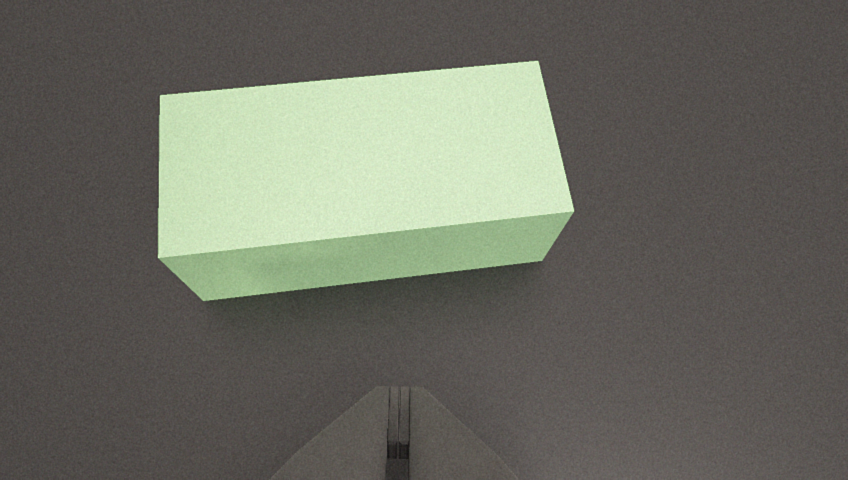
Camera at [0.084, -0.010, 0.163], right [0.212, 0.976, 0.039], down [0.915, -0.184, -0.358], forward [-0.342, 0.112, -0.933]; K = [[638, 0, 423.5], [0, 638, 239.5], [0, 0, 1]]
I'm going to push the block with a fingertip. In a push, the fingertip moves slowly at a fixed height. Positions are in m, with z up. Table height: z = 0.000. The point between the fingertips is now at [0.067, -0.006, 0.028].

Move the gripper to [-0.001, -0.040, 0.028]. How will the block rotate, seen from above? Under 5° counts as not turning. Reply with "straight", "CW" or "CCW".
CW

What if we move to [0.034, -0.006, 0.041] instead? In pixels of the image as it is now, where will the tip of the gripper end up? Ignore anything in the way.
[367, 225]

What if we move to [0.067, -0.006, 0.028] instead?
[399, 393]
